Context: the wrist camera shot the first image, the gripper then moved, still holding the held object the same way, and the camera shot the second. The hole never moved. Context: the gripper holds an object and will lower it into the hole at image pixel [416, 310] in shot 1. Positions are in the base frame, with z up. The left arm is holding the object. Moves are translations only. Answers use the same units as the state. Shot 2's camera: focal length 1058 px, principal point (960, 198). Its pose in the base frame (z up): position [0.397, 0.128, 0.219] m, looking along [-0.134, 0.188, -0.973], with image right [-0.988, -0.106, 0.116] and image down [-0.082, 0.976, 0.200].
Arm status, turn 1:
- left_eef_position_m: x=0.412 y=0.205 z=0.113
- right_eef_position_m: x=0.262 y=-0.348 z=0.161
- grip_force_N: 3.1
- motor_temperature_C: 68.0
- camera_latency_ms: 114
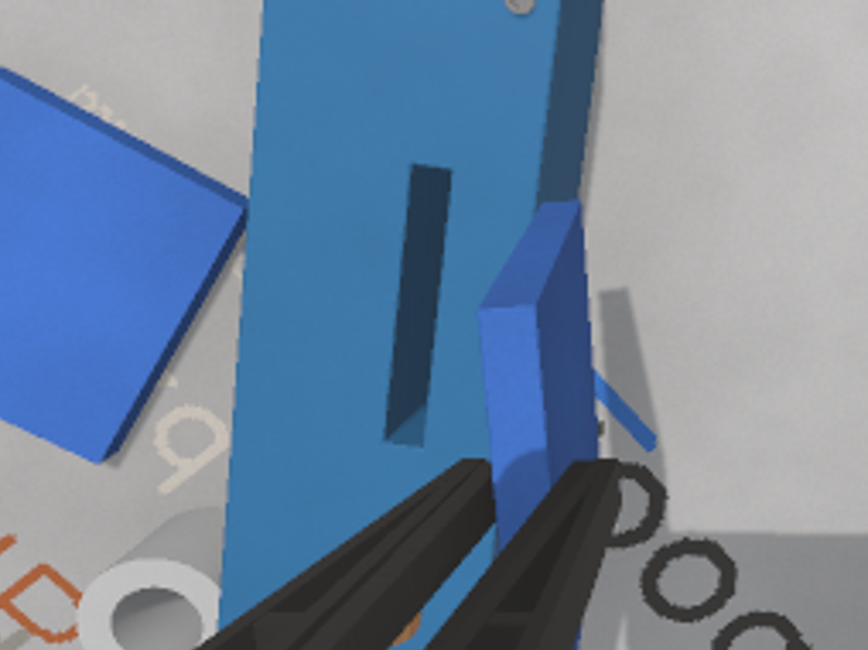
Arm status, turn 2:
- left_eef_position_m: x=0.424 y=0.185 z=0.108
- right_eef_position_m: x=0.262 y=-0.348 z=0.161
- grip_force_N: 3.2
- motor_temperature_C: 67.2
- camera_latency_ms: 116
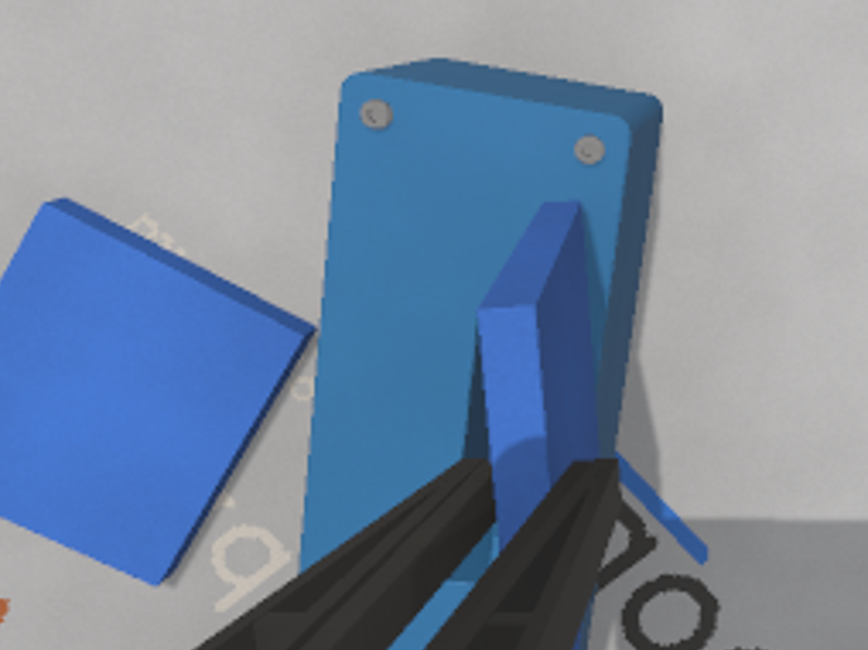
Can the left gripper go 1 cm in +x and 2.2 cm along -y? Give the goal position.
x=0.434 y=0.163 z=0.108
